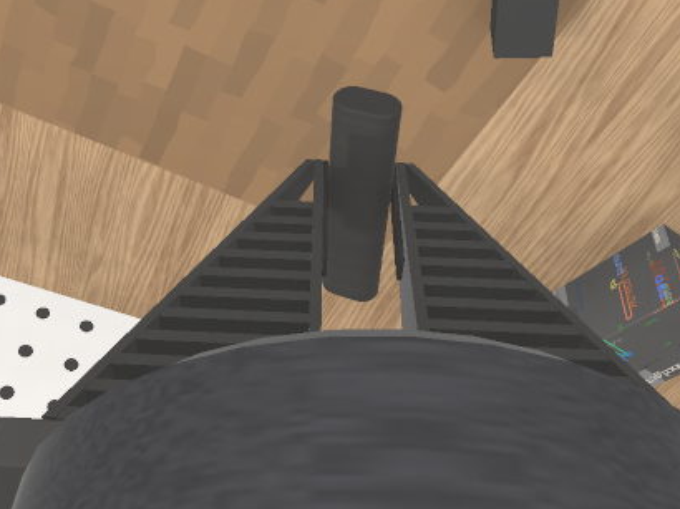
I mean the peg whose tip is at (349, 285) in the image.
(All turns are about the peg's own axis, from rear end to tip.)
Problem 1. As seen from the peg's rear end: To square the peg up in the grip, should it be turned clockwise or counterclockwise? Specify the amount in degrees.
counterclockwise, 19 degrees

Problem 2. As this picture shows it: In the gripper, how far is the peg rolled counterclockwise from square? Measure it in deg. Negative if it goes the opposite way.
-19

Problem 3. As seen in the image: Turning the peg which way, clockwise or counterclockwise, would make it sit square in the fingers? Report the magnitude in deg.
counterclockwise, 19 degrees
